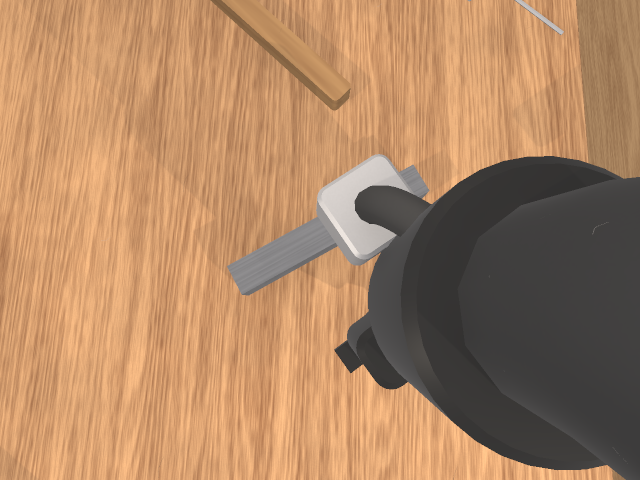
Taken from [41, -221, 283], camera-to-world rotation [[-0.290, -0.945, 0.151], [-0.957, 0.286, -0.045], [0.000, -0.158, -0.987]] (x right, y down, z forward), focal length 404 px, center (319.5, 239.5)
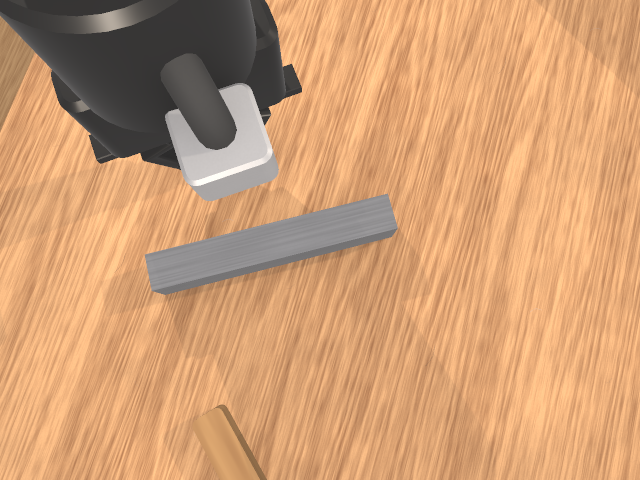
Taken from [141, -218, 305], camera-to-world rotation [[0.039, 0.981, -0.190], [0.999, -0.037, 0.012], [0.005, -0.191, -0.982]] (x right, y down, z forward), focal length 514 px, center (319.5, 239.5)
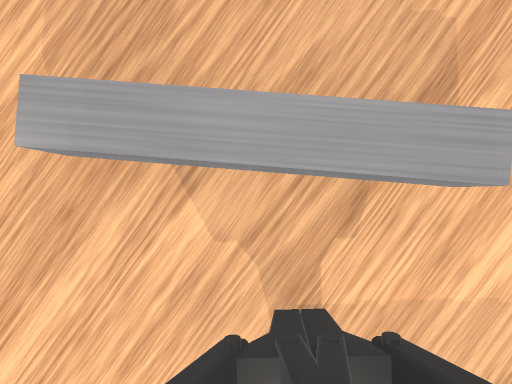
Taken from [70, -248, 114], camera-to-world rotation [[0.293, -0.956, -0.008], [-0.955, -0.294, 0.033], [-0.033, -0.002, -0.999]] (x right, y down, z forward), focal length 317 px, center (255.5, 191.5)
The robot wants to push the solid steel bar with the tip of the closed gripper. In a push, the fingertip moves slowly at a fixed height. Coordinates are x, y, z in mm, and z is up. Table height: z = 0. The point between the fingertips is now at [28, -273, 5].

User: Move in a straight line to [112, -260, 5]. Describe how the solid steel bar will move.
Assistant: It slides, and turns counterclockwise by about 30° (seen from above).

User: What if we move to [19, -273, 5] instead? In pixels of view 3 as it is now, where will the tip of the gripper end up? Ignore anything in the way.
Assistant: [292, 357]
